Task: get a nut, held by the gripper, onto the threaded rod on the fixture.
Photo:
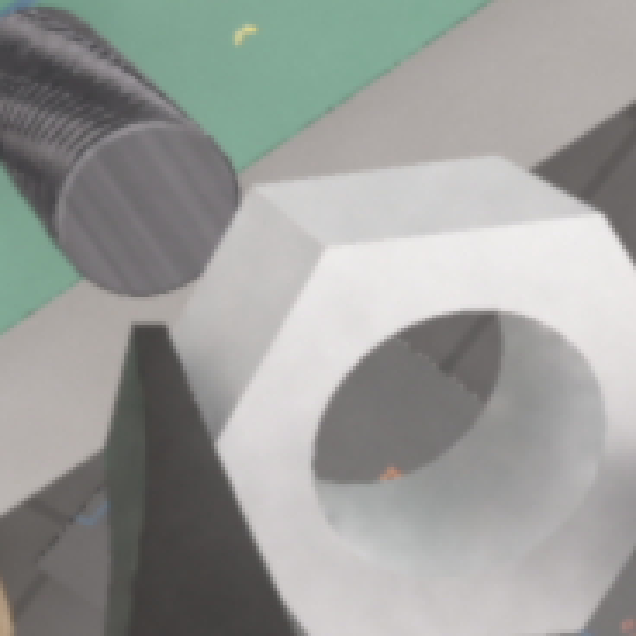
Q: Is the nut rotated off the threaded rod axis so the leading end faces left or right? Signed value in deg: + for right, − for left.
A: 0
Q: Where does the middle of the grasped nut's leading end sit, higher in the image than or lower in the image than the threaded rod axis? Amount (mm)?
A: Higher, 2.6 mm
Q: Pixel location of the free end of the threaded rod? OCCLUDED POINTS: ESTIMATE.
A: (149, 212)
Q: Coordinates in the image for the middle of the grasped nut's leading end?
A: (370, 364)
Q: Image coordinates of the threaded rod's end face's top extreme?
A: (158, 127)
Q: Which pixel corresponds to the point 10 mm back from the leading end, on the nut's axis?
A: (433, 423)
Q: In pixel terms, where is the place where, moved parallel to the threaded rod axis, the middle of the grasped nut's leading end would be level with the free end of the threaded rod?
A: (189, 181)
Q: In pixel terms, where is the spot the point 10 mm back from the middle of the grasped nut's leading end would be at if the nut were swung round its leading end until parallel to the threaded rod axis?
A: (432, 427)
